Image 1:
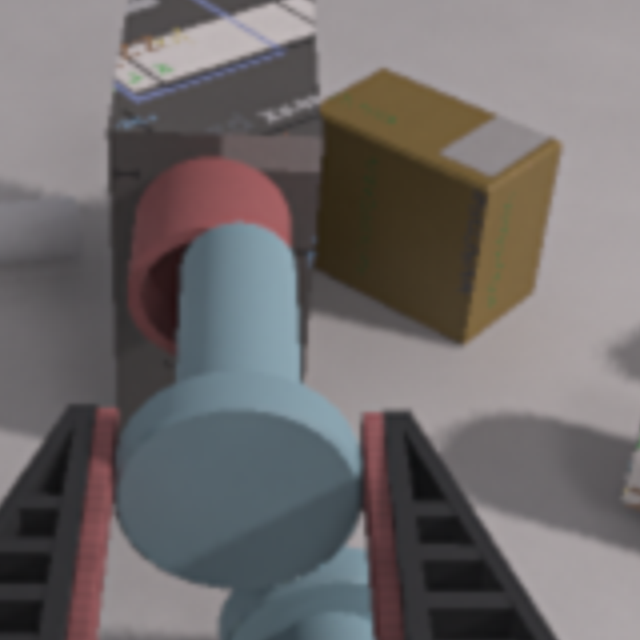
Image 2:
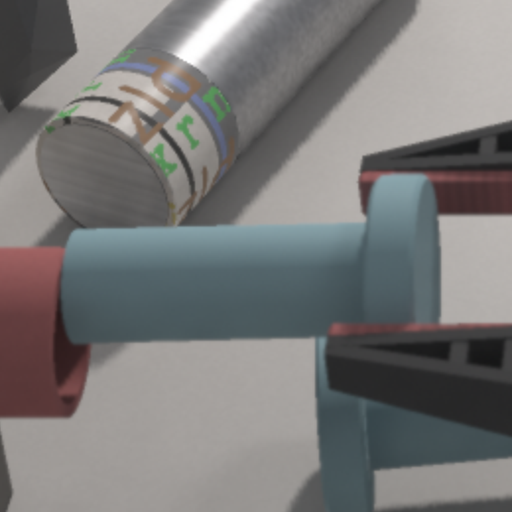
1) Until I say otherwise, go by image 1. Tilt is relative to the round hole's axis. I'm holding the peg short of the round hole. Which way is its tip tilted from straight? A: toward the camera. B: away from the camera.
B
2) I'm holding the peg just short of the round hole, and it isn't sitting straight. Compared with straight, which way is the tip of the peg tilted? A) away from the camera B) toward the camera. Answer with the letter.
A
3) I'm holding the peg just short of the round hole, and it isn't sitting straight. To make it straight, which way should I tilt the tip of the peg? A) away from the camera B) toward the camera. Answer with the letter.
B
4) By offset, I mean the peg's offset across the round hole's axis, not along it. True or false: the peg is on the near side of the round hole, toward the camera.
True
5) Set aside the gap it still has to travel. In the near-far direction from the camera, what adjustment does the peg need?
Move it farther from the camera.
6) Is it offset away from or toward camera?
Toward
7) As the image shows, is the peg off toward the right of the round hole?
Yes
